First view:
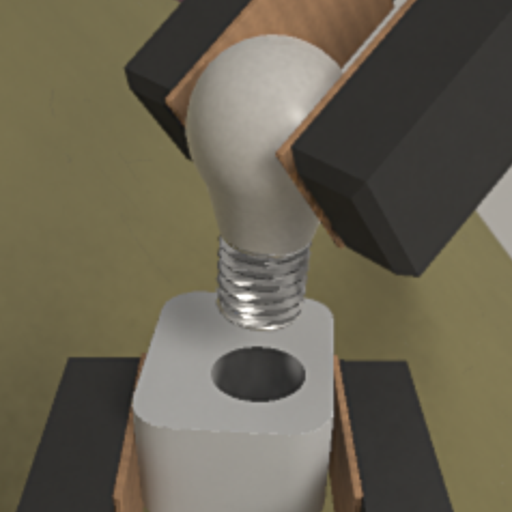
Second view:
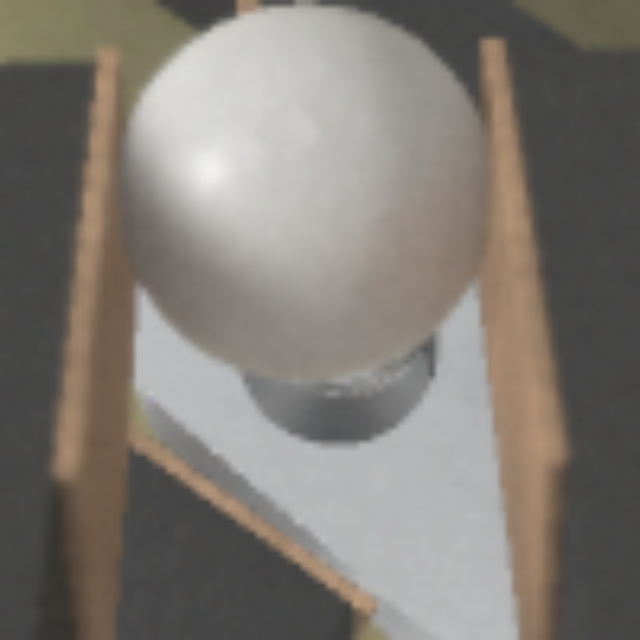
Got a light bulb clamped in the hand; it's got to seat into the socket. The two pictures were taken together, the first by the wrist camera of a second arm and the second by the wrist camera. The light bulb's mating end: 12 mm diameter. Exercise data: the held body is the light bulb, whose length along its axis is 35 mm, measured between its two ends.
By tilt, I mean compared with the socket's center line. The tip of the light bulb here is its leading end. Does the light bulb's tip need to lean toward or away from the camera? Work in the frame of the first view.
It needs to lean toward the camera.
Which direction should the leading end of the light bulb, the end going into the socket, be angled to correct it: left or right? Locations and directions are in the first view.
right
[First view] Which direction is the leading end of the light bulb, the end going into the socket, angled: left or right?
left
